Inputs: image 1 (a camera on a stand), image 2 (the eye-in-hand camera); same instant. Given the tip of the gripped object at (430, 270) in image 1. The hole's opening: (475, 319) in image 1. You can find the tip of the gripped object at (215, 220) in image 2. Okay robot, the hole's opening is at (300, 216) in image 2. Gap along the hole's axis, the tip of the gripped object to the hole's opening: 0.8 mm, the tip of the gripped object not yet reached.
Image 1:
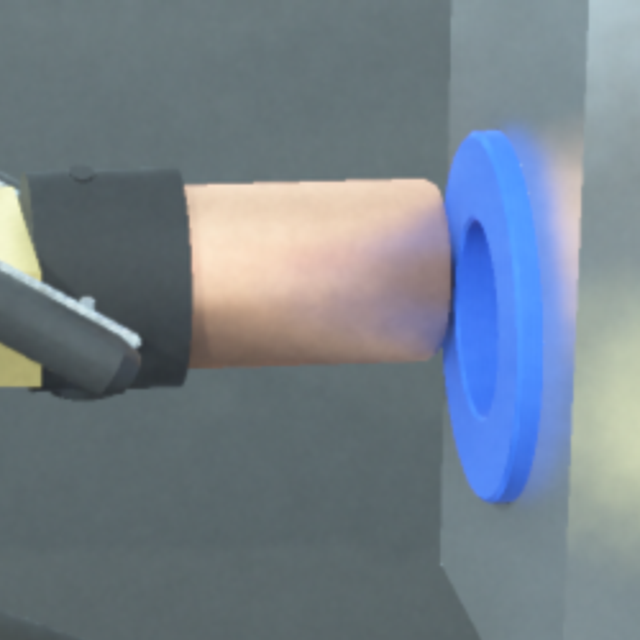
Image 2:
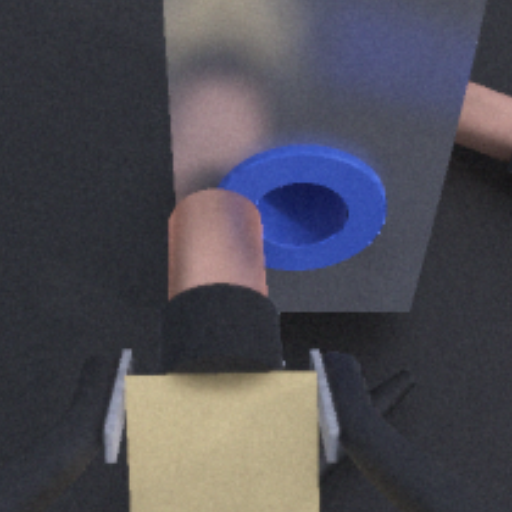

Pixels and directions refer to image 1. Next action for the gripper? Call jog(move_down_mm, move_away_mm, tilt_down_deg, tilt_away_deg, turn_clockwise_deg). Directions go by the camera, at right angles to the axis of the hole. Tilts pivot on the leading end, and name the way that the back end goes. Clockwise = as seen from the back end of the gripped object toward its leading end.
jog(4.3, -13.8, 2, 2, 0)
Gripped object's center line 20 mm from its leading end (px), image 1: (200, 277)
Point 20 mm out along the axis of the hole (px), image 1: (231, 335)
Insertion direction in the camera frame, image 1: [1.00, -0.07, 0.04]
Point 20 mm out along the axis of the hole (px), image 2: (307, 310)
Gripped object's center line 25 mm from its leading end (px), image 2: (219, 337)
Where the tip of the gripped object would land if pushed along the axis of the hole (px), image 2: (215, 216)
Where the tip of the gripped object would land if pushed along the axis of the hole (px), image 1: (440, 269)
